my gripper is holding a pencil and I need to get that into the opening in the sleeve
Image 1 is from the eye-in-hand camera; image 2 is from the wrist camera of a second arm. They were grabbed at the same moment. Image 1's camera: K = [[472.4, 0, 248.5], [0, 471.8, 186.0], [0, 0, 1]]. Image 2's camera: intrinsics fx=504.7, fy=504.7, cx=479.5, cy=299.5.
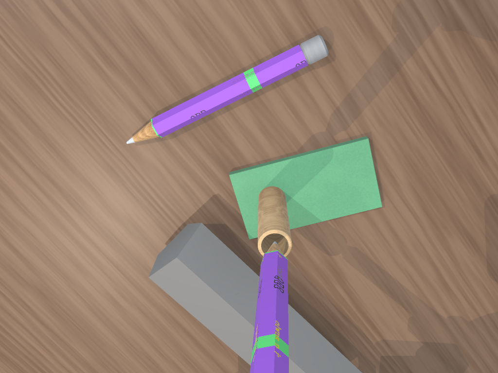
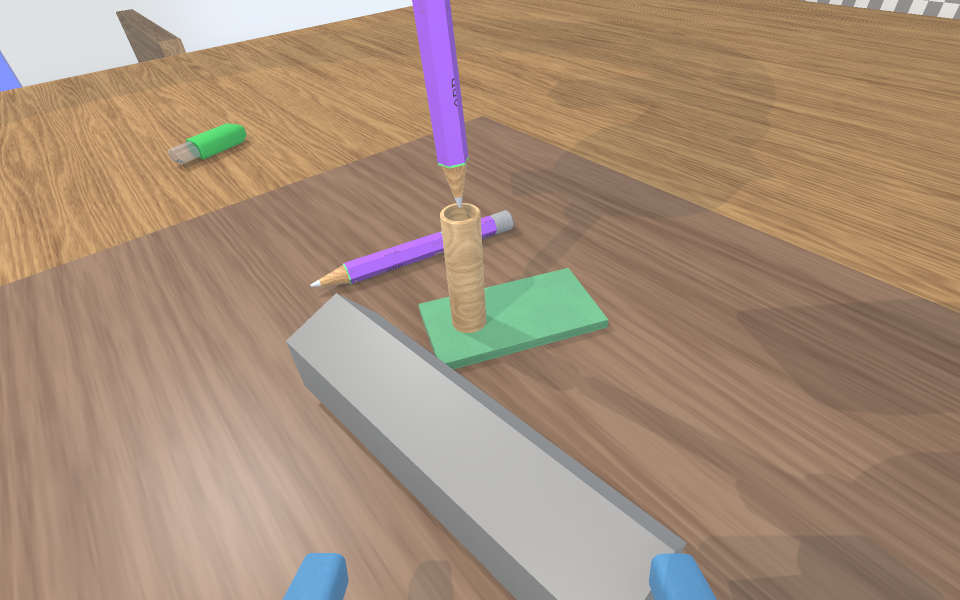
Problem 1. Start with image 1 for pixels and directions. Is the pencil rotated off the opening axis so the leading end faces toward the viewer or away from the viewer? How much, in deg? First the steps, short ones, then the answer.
If it were straight, the pencil would be seen about 27° from end-on
It's seen about 26° from end-on
Its rear end leans 27 - 26 = 1° toward the viewer, so its leading end points away from the viewer
So: 1 deg away
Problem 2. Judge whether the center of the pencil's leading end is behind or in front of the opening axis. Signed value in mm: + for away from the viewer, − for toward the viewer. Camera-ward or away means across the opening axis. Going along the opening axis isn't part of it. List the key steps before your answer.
Image 1: leading end at (275, 242), opening at (274, 245)
Image 2: leading end at (459, 206), opening at (460, 212)
Let g be the gap along the axis, d the offset away from image 1's camera, and s the offset to the right in image 1
s ≈ 0.1 mm
In image 1 it looks -1.3 mm out along the axis: 0.46 g + 0.89 d = -1.3
In image 2 it looks 2.0 mm out along the axis: 0.86 g - 0.51 d + 0.02 s = 2.0
Solving: g = 1.1 mm, d = -2.0 mm
So: -2.0
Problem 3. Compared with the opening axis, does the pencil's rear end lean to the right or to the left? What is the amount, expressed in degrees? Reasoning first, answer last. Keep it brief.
Leading end at (275, 242)
50 mm back along its center line: (271, 315)
If it were straight, that would be at (279, 318)
The difference has a component of 8.0 px to the left
At about 3.34 px/mm, that's 8.0 / 3.34 = 2.4 mm
Its rear end leans asin(2.4 / 50) = 3° that way, so its leading end points to the right
So: 3 deg left
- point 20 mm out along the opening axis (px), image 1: (276, 271)
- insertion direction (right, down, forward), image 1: [0.02, -0.35, 0.94]
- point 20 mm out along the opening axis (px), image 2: (455, 157)
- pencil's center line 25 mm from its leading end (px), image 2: (449, 135)
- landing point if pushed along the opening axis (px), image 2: (460, 209)
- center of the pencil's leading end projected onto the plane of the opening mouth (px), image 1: (274, 241)
